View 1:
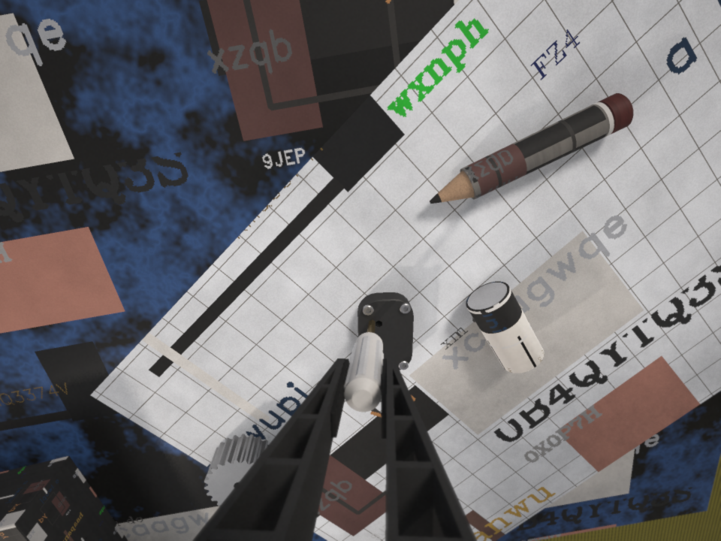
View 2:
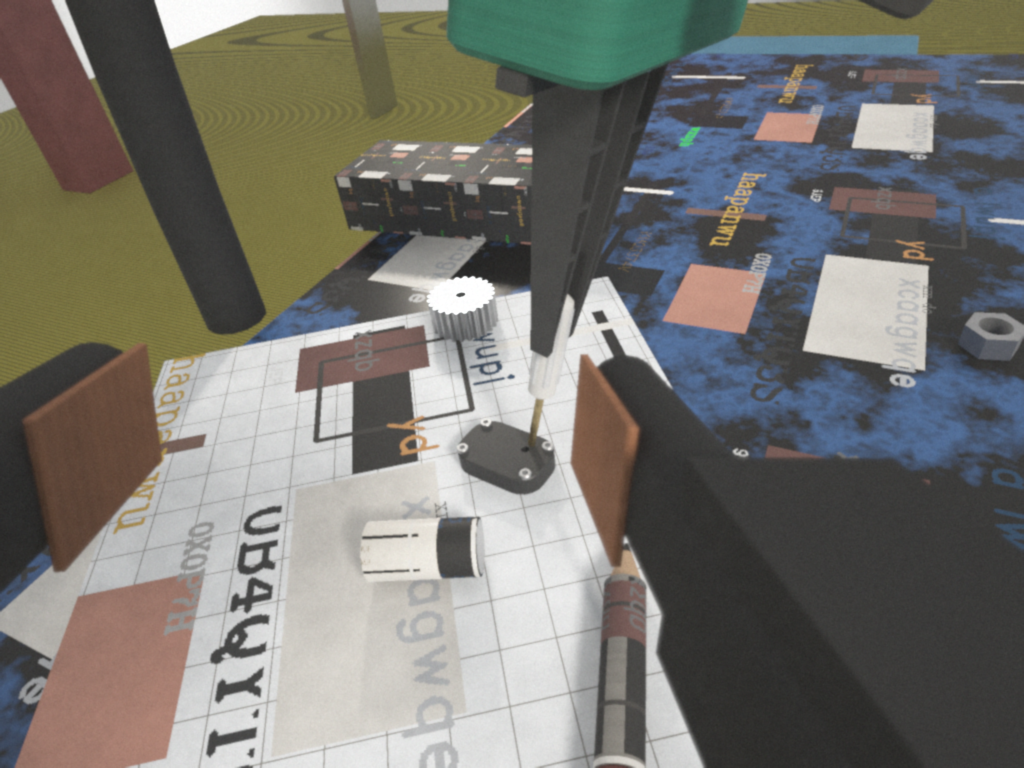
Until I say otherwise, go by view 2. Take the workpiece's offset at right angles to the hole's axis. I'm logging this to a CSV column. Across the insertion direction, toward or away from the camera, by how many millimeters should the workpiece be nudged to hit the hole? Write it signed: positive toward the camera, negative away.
2.3
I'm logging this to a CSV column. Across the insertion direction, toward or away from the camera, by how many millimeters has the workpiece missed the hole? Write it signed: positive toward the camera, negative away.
-2.3
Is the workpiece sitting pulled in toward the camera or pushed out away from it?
Pushed out away from the camera, 2.3 mm.
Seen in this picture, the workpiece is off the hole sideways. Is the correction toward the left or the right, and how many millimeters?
Toward the left, 3.4 mm
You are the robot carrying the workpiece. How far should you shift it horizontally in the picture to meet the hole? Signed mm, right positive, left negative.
-3.4 mm
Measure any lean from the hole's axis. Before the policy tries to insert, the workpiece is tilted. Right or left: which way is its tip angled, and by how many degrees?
Left, 13 degrees
